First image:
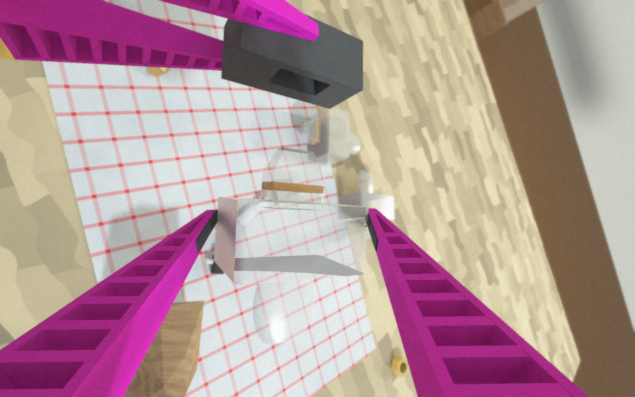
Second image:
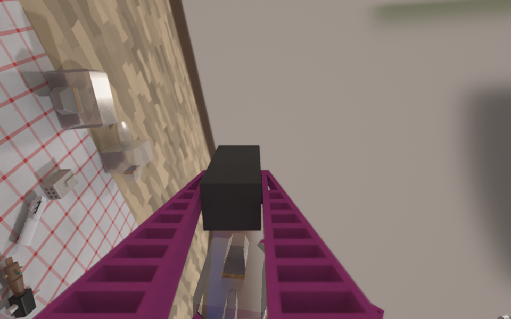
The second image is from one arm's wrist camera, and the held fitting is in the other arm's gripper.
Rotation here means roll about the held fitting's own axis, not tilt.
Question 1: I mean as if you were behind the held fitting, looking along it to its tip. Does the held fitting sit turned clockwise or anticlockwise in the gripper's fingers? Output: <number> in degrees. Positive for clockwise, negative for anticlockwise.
29
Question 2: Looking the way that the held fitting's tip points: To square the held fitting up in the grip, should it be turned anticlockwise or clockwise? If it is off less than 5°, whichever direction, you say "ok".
anticlockwise
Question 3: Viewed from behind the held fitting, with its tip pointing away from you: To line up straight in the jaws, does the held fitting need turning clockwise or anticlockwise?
anticlockwise
